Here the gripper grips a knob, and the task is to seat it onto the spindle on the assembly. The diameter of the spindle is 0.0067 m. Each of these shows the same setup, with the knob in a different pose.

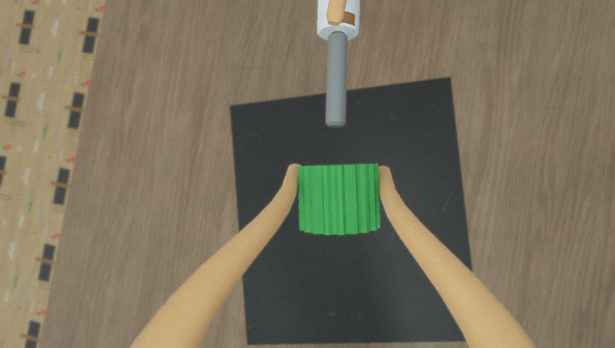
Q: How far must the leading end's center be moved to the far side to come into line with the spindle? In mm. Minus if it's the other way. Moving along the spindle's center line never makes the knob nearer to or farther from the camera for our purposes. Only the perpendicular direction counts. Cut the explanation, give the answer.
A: 4.6
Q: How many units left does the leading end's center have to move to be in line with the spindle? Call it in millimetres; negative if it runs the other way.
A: 1.0
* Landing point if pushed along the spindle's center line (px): (338, 123)
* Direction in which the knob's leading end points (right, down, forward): [-0.04, -1.00, -0.02]

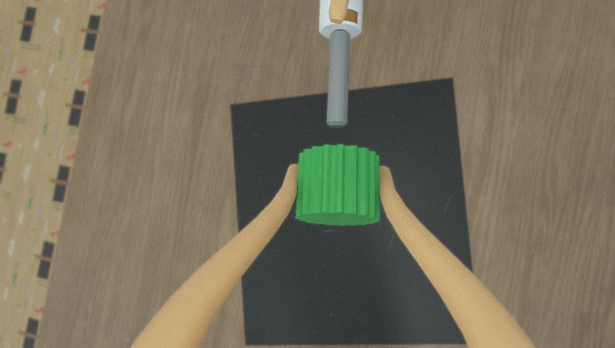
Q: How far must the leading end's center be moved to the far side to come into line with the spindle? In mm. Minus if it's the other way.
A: 1.4
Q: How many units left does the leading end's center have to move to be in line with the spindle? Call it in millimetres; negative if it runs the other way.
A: 0.9
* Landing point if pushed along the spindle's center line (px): (339, 125)
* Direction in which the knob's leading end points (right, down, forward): [0.04, -0.96, 0.28]

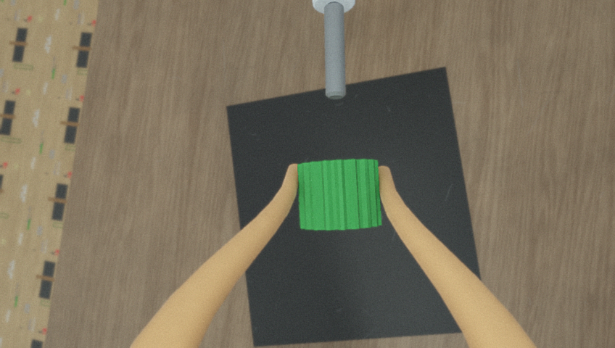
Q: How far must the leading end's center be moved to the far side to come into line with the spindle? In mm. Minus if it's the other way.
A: 1.5
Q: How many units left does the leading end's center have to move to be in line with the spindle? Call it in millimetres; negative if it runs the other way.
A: 0.0
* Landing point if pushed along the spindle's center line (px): (335, 96)
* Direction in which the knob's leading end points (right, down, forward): [-0.05, -1.00, 0.06]

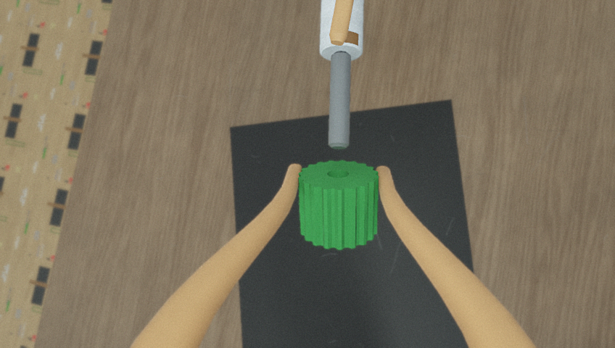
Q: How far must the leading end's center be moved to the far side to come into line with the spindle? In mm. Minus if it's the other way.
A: 0.0
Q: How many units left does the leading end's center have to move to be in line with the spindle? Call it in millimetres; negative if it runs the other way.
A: 0.0
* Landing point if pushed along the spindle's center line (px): (338, 147)
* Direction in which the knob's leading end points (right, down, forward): [-0.03, -0.93, -0.35]
